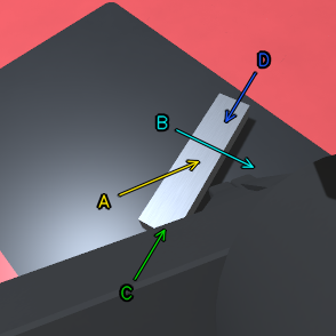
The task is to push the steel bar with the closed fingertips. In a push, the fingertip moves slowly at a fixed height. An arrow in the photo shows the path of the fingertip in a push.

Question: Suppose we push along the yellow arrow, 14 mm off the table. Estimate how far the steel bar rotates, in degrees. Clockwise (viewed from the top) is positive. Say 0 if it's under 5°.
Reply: -24
